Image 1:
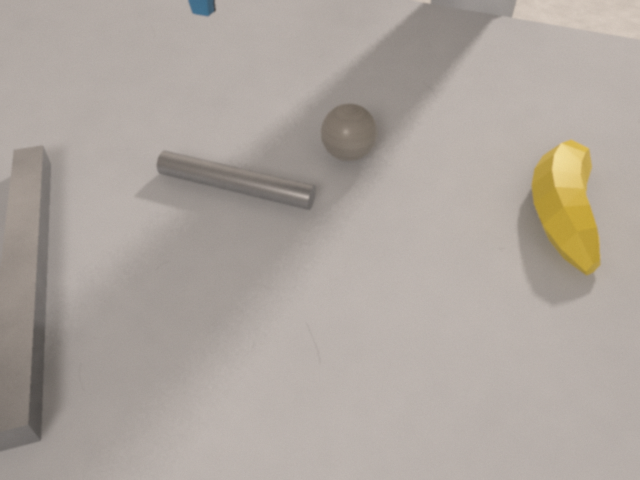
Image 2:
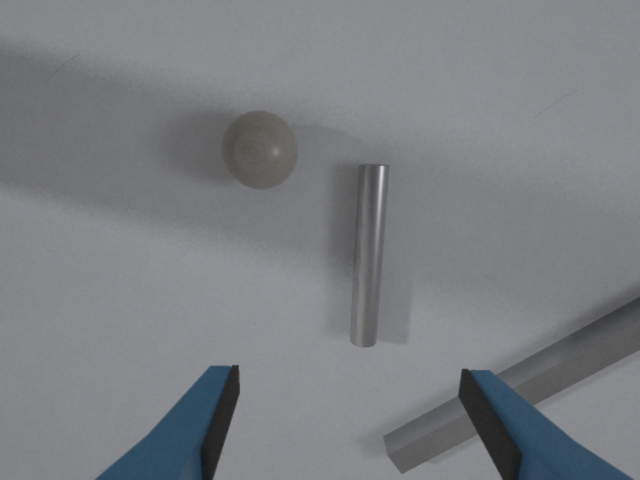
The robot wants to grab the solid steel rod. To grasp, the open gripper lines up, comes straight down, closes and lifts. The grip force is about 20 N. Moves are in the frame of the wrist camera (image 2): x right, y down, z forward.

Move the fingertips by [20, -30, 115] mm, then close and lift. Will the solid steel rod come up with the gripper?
Yes

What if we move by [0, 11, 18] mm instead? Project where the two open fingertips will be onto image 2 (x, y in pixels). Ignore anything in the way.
[251, 390] and [439, 393]

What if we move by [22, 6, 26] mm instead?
[319, 368] and [494, 371]
